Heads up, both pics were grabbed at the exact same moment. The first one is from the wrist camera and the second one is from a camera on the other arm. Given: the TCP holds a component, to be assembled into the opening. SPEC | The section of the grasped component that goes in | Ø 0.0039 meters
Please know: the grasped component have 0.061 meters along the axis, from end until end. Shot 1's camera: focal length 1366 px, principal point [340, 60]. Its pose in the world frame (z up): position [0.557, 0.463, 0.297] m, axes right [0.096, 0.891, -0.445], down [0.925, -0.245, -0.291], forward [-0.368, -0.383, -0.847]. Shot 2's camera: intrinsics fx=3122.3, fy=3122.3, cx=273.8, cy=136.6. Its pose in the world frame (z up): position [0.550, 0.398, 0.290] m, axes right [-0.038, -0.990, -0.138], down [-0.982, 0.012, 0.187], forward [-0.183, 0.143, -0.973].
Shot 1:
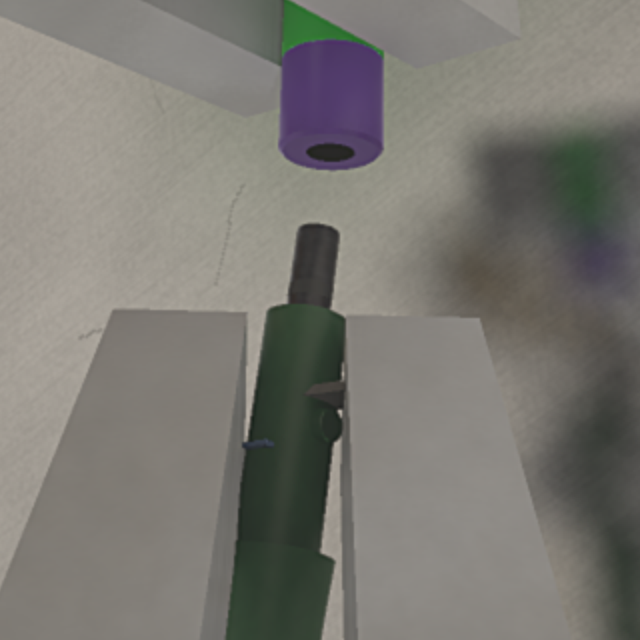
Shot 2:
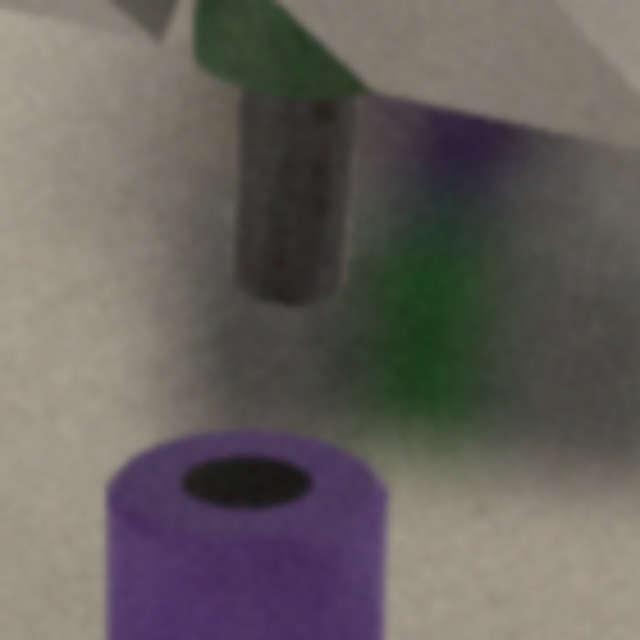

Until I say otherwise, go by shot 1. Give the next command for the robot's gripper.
Tilt the component's back end 6° right and 3° farther from the camera, pivoting on its tip. Move the component 0.9 mm right and 0.9 mm closer to the camera. Then slide it straight in.
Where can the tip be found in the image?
[318, 231]
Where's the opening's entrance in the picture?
[330, 152]
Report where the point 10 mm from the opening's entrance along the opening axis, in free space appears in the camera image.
[328, 261]
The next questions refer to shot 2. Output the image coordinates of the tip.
[287, 279]
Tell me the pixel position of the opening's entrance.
[246, 482]
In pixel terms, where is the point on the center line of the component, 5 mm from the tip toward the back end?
[296, 138]
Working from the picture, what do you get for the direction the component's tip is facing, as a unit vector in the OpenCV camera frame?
[-0.06, 0.91, 0.41]
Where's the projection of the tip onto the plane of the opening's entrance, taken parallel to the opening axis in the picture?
[284, 479]
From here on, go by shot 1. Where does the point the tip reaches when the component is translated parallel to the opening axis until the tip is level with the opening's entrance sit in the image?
[320, 156]
